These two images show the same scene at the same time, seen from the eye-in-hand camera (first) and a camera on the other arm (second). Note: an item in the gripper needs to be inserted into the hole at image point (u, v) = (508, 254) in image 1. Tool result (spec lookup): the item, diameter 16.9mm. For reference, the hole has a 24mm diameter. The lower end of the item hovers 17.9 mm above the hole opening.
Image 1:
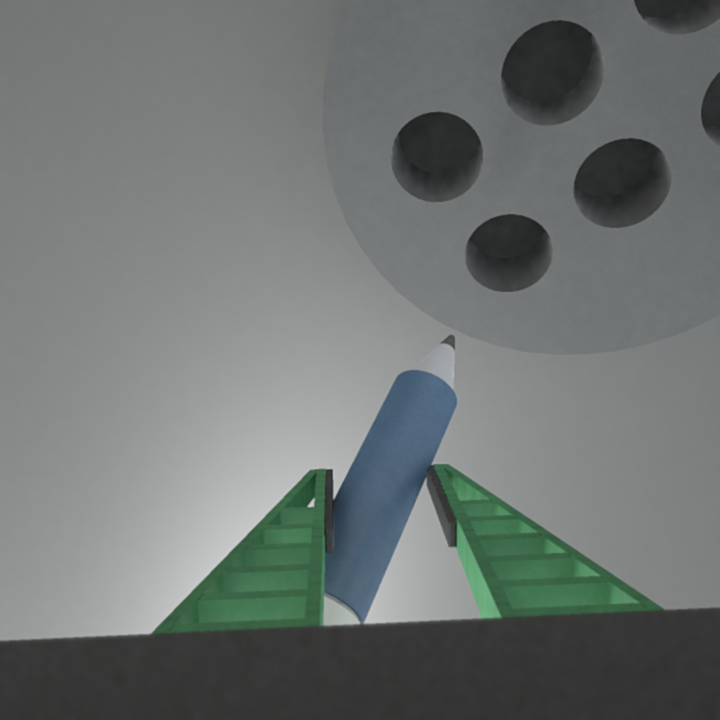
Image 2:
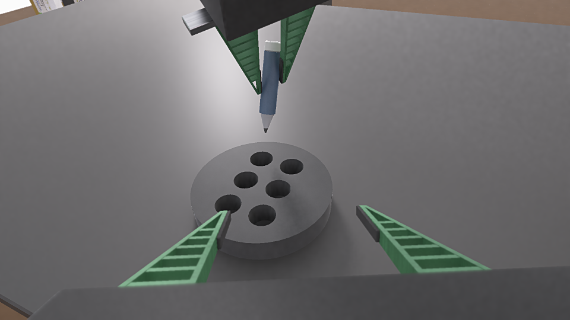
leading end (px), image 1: (451, 336)
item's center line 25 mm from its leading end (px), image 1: (420, 404)
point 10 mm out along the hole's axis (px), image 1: (509, 271)
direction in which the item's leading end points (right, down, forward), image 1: [0.39, -0.70, 0.60]
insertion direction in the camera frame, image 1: [0.13, -0.57, 0.81]
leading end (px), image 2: (265, 132)
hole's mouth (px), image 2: (261, 158)
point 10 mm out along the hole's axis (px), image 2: (260, 151)
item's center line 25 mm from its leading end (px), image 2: (267, 109)
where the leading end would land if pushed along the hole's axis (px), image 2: (266, 146)
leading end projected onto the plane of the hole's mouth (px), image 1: (453, 303)
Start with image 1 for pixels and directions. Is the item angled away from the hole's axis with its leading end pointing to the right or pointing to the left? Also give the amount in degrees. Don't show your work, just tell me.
17° right
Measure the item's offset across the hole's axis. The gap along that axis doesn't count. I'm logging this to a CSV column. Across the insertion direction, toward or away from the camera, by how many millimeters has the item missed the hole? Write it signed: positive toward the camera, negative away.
-15.3
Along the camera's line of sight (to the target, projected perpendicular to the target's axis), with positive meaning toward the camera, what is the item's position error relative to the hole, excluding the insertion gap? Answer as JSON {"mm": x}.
{"mm": -15.3}
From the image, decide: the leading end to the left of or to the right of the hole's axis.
left
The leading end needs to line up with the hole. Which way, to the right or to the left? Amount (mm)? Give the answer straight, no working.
15.6 mm right
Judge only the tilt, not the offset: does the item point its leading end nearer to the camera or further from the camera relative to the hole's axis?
nearer
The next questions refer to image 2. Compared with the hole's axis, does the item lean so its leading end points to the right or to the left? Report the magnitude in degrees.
10° left
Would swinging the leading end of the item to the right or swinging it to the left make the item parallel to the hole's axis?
right
